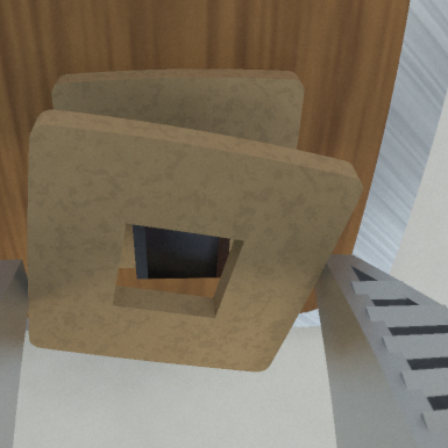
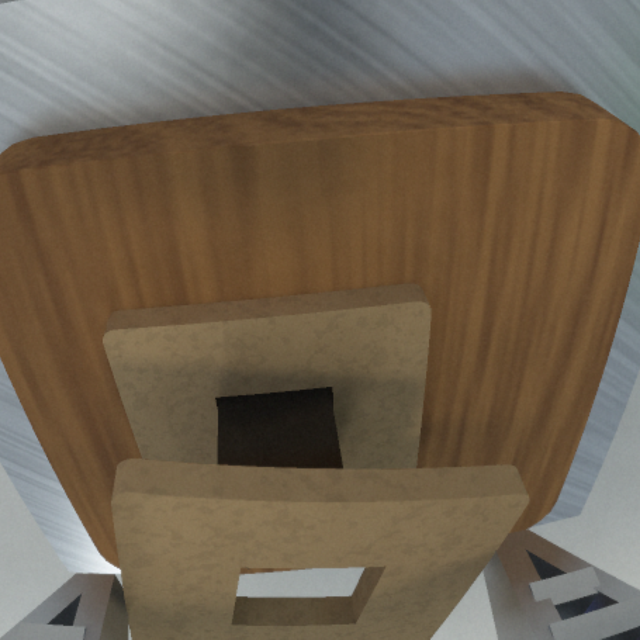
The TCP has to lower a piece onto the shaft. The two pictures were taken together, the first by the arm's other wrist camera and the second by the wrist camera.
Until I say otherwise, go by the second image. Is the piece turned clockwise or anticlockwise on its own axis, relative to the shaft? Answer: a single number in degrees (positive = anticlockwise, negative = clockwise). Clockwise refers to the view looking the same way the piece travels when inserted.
-12
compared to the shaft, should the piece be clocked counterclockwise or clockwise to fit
counterclockwise
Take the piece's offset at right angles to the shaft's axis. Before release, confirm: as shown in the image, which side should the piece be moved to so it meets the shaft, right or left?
Left
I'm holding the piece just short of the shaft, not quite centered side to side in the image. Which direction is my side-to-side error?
Rightward.
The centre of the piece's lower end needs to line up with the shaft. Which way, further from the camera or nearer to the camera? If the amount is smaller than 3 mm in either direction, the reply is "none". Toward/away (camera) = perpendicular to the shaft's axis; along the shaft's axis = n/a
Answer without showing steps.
none
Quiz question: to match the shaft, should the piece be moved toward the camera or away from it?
Toward it
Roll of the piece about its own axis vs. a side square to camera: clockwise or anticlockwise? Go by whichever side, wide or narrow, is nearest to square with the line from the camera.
clockwise
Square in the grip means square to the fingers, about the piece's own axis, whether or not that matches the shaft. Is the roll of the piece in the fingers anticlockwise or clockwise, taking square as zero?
clockwise
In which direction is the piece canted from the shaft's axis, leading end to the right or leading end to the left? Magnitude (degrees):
0°
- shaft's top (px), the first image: (182, 252)
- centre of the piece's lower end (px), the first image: (174, 254)
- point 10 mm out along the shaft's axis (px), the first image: (184, 300)
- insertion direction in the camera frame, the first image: [0.01, -0.72, 0.69]
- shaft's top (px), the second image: (287, 544)
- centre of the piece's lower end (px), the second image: (300, 569)
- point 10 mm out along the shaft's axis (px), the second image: (293, 617)
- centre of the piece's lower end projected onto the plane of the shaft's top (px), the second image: (299, 551)
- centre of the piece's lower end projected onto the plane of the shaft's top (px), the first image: (173, 243)
